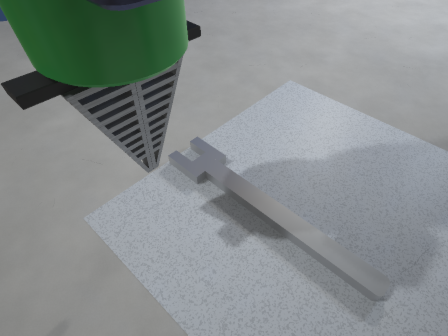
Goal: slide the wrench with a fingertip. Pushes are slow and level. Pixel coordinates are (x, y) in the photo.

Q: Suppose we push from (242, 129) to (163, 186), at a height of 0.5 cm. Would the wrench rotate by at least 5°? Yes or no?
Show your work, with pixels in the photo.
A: In the photo, it goes mostly left.
The center of mass is at (256, 201).
The push's line passes above the center of mass.
Pushing left, above the center of mass, turns it counterclockwise.
Answer: Yes
